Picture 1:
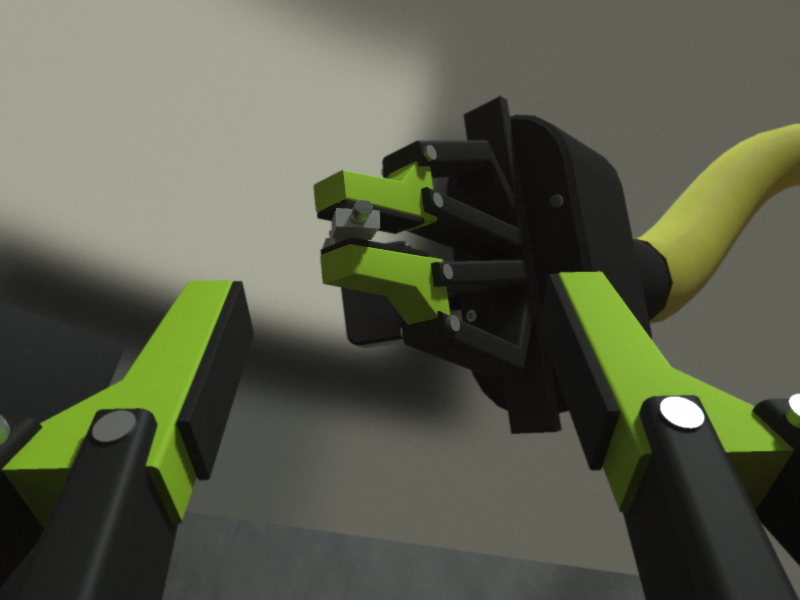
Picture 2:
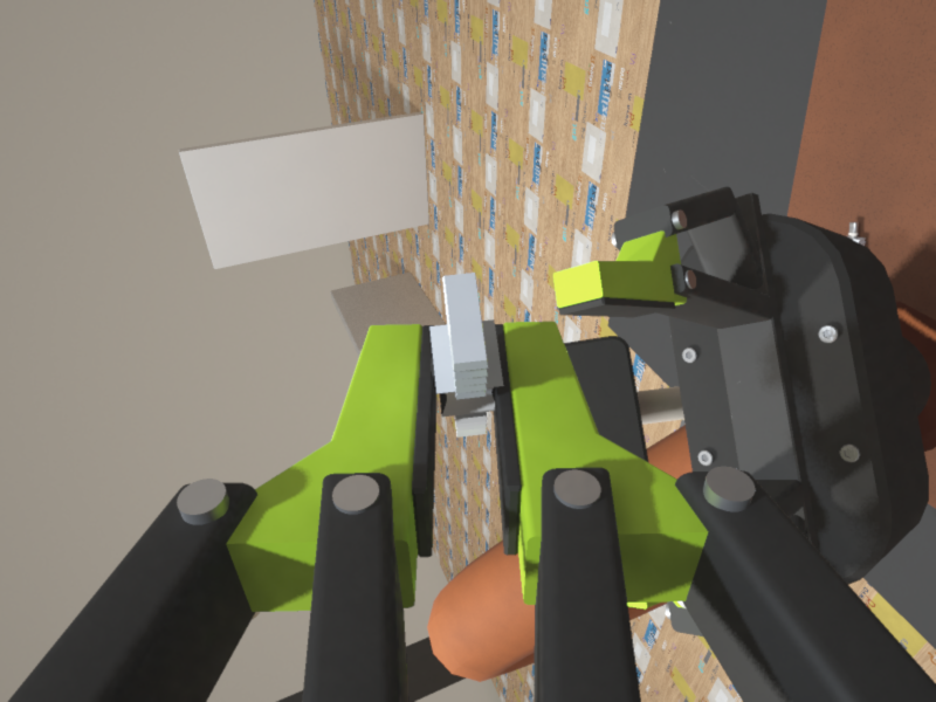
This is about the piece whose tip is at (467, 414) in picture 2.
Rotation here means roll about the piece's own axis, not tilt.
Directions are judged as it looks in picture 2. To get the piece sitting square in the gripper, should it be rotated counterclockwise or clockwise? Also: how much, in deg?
5° clockwise
